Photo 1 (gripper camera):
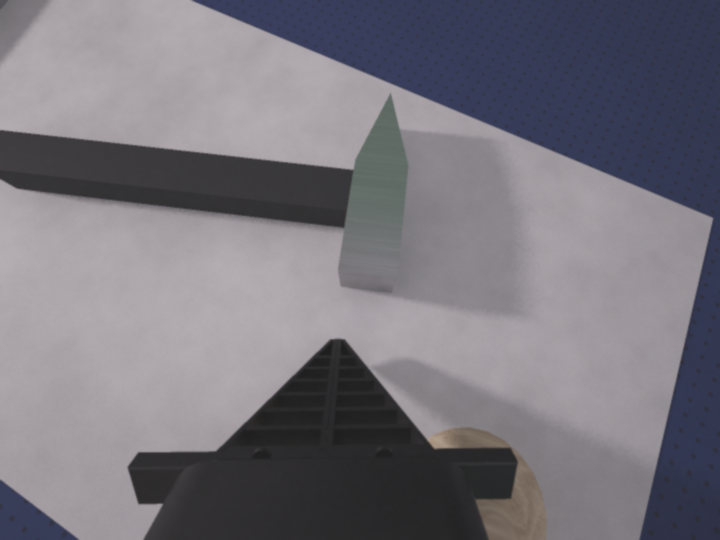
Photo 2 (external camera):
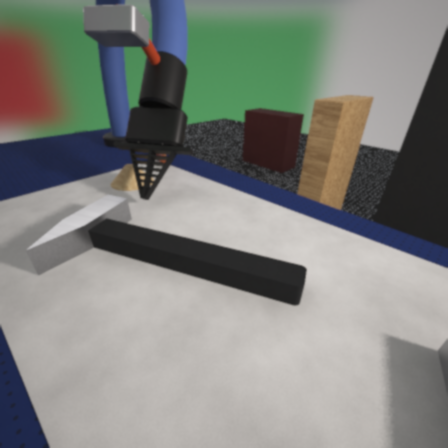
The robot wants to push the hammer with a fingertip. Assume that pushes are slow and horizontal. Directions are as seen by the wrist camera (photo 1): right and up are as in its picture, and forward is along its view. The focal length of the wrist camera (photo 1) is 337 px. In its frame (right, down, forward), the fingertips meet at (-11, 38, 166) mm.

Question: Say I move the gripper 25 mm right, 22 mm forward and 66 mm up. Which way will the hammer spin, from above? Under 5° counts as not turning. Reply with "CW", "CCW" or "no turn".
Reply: CCW

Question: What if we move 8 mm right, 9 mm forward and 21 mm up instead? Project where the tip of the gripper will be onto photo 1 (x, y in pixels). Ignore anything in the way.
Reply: (354, 304)

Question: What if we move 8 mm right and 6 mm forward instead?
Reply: (354, 345)

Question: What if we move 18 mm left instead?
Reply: (300, 348)
